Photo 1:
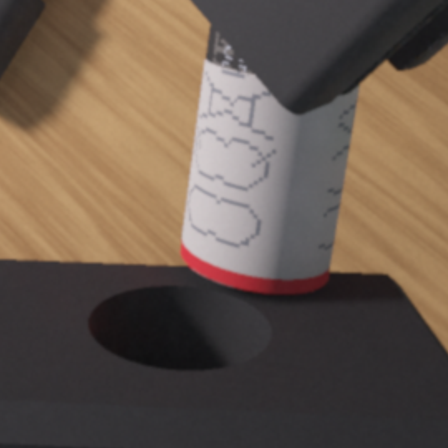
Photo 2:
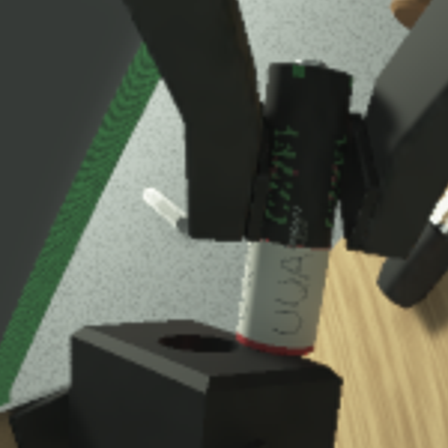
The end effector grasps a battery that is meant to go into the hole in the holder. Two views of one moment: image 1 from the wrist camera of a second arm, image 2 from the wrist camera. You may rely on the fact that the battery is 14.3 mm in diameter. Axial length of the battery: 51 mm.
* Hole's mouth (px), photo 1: (178, 323)
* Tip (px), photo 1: (253, 264)
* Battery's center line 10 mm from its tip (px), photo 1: (267, 165)
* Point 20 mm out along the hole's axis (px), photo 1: (187, 87)
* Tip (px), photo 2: (275, 344)
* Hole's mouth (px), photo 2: (199, 343)
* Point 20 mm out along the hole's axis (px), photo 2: (205, 233)
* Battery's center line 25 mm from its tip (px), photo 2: (294, 208)
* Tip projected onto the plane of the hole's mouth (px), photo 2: (275, 348)
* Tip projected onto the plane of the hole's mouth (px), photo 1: (252, 271)
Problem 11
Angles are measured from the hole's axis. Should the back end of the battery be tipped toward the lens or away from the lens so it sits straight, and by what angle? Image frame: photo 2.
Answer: Away from the lens, 4°
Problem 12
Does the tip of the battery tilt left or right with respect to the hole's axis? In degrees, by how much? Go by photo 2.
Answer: 3° left
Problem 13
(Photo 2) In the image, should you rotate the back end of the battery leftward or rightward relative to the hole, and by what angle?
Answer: Leftward, 3°
